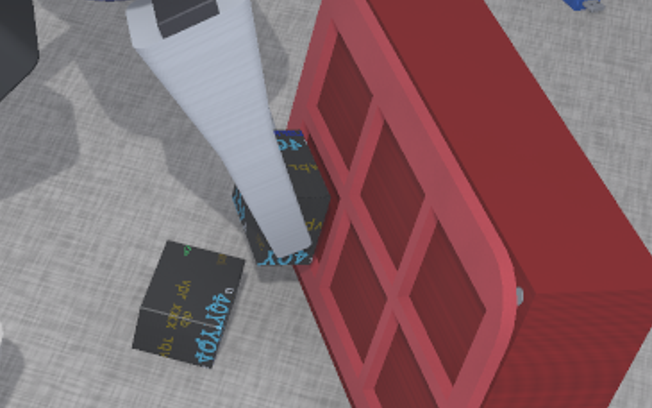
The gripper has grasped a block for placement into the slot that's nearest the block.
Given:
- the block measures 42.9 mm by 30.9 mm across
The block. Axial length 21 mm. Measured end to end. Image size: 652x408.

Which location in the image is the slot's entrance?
(309, 198)
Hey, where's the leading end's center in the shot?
(306, 196)
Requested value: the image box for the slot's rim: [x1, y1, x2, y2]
[280, 118, 340, 278]
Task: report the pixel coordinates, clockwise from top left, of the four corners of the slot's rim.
(303, 118), (340, 198), (315, 278), (280, 198)
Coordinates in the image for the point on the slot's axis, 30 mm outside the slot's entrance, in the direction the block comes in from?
(231, 201)
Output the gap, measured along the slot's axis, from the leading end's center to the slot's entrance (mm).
2 mm
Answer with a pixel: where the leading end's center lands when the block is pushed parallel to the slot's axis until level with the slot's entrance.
(310, 196)
